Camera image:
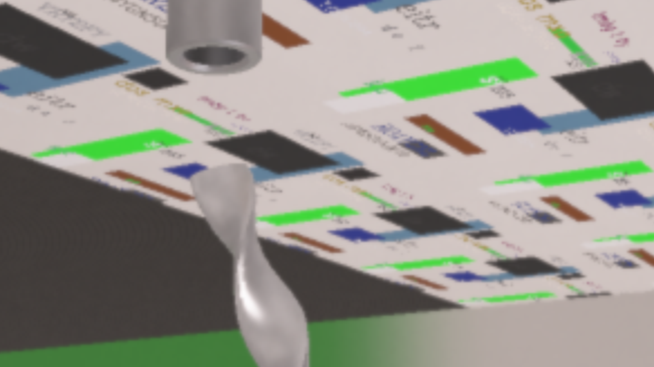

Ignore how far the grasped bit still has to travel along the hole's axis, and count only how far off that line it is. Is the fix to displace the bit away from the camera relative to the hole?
Yes
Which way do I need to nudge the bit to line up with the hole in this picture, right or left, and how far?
Left, 1 mm
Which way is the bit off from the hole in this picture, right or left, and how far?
Right, 1 mm
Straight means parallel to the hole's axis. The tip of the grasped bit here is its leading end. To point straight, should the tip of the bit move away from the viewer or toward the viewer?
toward
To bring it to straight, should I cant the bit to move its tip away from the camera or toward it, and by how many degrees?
Tip toward the camera, 12°
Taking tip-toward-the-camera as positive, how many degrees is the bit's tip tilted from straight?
-12 degrees
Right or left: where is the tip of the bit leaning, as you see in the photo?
left
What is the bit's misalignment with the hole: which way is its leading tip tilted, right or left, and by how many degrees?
Left, 18 degrees
